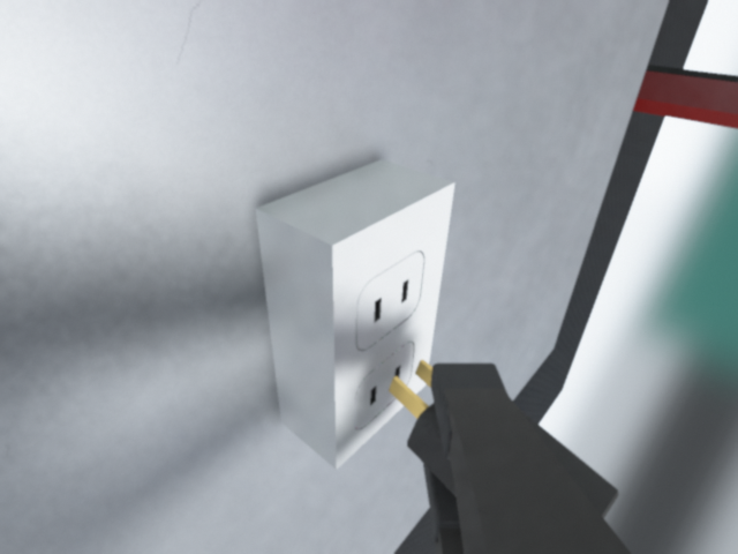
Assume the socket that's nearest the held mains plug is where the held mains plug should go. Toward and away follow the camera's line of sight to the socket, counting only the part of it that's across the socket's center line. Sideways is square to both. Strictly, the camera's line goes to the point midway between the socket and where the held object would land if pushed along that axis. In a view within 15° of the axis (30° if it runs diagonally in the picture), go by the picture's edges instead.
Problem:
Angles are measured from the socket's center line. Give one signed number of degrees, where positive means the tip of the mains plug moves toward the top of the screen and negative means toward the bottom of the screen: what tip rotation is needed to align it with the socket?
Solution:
-10
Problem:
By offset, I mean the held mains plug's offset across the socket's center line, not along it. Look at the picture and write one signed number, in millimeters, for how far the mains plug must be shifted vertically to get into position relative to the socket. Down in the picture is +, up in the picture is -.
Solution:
+6.4 mm
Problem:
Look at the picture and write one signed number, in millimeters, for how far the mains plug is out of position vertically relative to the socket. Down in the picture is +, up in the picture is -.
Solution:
-6.4 mm
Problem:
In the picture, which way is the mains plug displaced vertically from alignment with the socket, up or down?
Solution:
Up
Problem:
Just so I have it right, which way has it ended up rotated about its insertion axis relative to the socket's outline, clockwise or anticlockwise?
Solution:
Clockwise
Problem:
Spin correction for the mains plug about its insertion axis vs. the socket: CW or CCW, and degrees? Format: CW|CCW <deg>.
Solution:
CCW 5
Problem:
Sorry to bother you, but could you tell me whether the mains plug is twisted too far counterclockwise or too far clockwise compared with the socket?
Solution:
Clockwise
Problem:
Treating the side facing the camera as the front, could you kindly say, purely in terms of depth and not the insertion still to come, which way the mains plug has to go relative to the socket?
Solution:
Toward the back
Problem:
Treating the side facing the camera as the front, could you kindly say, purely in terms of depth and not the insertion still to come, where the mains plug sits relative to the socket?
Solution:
In front of it
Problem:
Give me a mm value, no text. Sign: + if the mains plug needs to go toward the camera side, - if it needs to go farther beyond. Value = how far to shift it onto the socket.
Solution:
-5.5
